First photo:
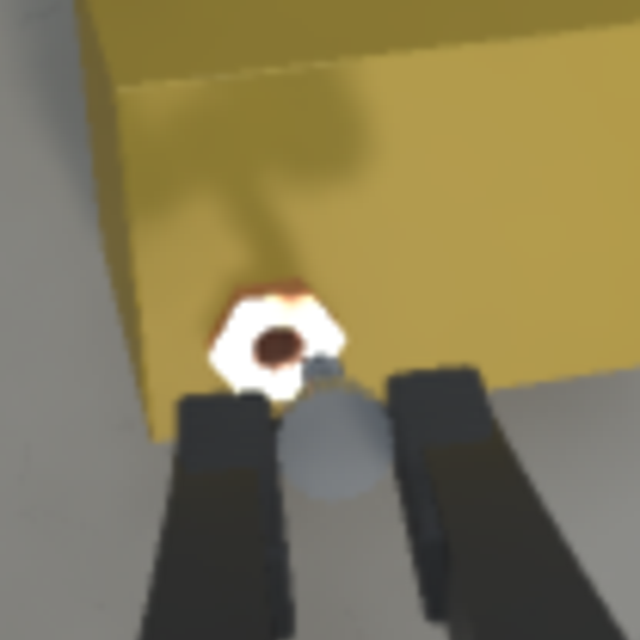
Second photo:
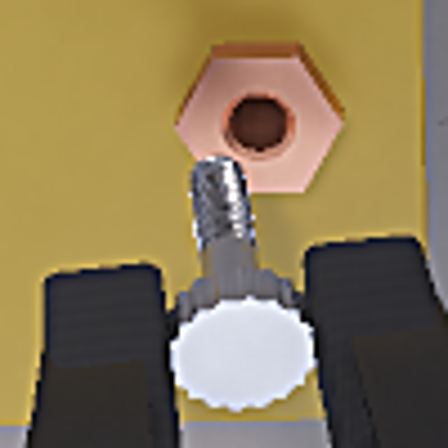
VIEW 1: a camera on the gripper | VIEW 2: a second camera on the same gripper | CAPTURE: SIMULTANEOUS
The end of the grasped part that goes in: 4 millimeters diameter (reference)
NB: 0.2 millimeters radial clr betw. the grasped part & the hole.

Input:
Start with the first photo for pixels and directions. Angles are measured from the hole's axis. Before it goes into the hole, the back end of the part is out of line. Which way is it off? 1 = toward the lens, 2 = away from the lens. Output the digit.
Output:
1
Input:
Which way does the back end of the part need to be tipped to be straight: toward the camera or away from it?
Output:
The back end needs to be tipped away from the camera.
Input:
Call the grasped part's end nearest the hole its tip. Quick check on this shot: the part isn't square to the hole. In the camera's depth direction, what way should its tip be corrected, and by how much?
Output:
Toward the camera, 16°
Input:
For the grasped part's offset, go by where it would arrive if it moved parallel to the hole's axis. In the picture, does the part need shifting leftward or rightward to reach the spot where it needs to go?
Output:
It needs shifting leftward.
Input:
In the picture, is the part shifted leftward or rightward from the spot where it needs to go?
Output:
It's shifted rightward.
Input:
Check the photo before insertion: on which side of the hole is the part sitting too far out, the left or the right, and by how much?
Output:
The right, 2.9 mm
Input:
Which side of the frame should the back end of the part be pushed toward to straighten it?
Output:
Right
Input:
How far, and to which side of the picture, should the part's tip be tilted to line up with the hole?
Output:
4° to the left
